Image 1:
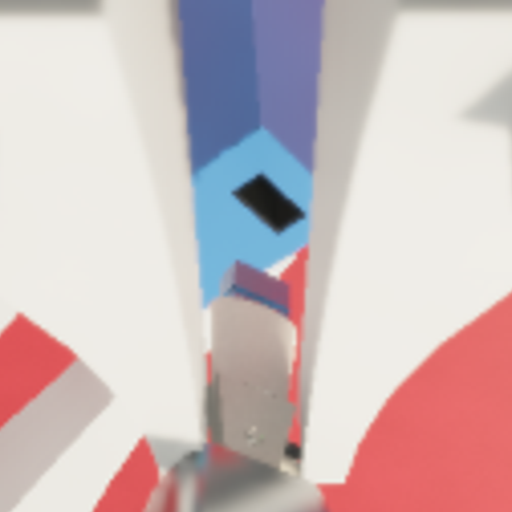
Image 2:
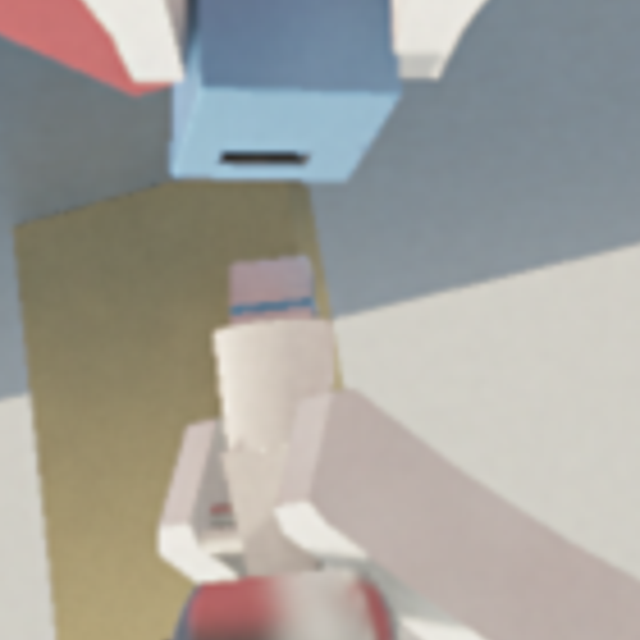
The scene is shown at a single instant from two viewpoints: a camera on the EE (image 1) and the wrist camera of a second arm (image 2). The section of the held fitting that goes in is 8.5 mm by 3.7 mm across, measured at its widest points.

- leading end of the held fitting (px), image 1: (256, 279)
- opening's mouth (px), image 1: (269, 204)
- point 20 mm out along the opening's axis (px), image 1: (277, 306)
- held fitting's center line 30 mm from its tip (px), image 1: (246, 464)
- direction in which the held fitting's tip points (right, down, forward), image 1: [0.05, -0.78, 0.63]
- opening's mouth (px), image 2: (264, 158)
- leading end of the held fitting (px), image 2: (272, 266)
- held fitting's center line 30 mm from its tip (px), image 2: (284, 557)
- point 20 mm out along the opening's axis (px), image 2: (267, 337)
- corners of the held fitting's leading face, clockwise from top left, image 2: (231, 264), (306, 256), (312, 267), (238, 275)
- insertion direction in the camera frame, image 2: [-0.02, -0.91, 0.41]
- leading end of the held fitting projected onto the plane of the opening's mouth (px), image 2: (269, 150)
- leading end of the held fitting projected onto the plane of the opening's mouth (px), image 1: (252, 214)
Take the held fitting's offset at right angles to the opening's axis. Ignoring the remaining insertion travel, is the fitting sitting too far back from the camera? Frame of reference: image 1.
Yes.
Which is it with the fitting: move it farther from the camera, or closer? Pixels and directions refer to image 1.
Move it closer to the camera, 1.6 mm.
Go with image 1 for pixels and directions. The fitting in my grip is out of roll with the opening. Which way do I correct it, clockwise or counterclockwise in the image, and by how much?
Clockwise, by 19°.
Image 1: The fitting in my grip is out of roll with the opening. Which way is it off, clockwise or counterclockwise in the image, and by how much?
Counterclockwise, by 19°.
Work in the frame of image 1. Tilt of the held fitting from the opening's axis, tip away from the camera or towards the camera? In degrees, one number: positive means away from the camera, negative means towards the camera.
-3
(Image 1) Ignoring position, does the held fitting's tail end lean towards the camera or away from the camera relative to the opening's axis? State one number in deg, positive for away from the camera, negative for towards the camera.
3
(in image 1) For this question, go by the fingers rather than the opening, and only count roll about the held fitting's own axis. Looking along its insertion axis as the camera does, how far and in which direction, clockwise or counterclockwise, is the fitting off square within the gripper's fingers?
It's 32° clockwise off square in the fingers.
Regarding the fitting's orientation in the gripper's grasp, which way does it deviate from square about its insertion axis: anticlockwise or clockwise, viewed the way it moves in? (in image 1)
Clockwise
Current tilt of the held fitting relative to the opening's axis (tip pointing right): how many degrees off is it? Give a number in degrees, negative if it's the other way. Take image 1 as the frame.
5
